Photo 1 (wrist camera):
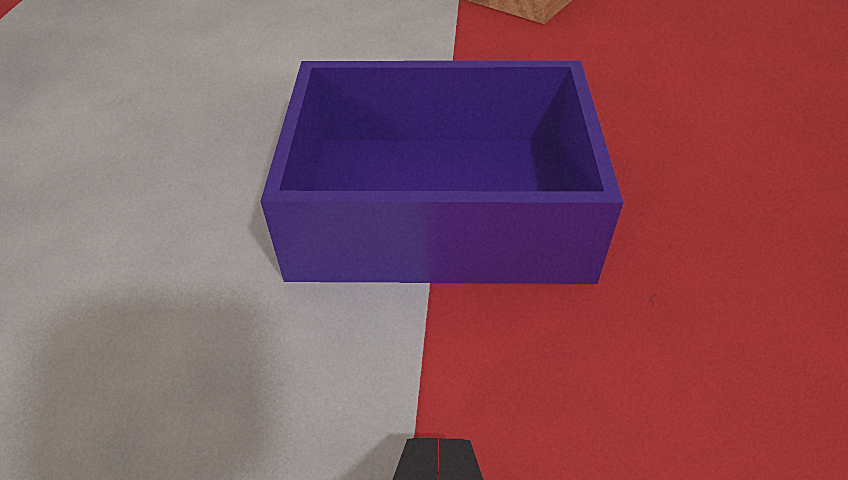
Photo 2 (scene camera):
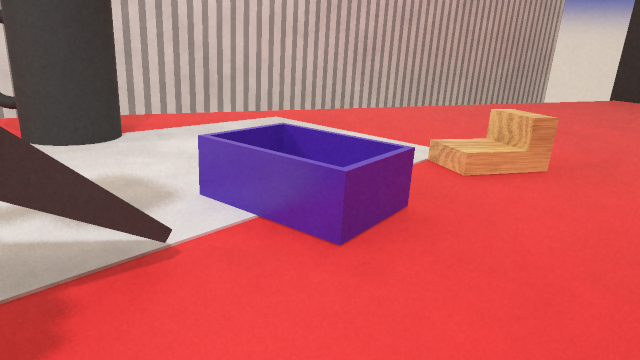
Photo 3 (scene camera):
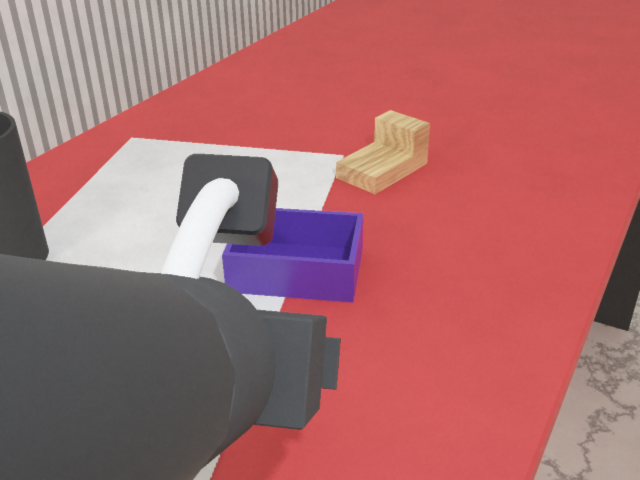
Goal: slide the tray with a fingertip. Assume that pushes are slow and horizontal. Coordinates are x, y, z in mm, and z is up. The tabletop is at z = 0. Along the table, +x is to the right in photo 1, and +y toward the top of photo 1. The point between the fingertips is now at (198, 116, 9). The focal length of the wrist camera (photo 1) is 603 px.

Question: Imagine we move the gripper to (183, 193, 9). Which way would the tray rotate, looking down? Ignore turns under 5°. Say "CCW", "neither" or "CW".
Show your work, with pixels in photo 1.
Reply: The push goes from (438, 447) to (384, 203).
In photo 1, it goes mostly up.
The center of mass is at (440, 175). Projected to the push's height, it's at (440, 182).
The push's line passes left of the center of mass.
Pushing up, left of the center of mass, turns it clockwise.
Answer: CW
